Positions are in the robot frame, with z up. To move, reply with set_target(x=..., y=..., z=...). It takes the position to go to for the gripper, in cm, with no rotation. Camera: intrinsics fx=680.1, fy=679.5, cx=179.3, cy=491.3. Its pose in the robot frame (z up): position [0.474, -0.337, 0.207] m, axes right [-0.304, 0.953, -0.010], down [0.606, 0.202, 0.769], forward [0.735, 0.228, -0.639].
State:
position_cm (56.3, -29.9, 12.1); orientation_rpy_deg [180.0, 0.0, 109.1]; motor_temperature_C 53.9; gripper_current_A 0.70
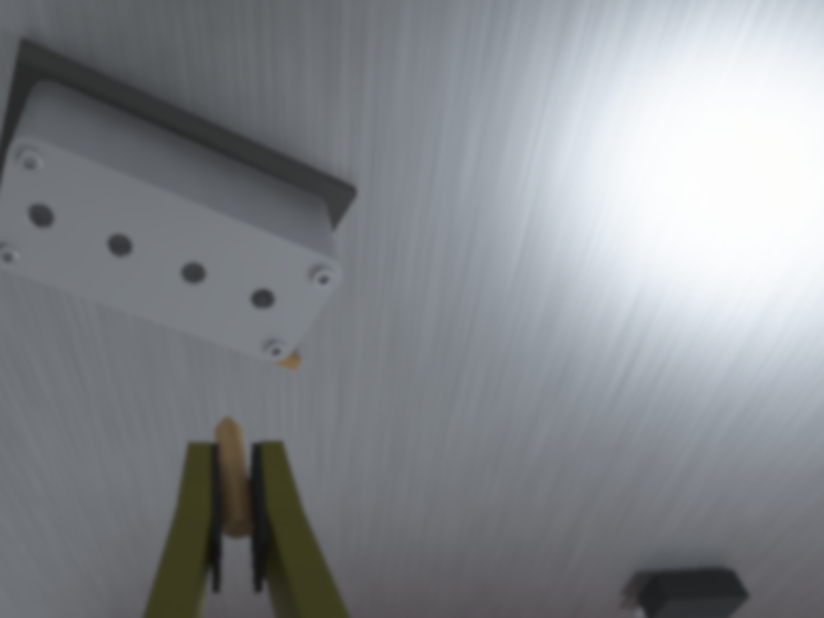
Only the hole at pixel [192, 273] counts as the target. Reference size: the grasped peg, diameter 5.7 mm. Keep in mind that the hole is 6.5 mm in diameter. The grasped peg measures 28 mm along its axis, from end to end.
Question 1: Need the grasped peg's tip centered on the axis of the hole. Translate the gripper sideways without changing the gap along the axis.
set_target(x=57.3, y=-30.3, z=12.1)
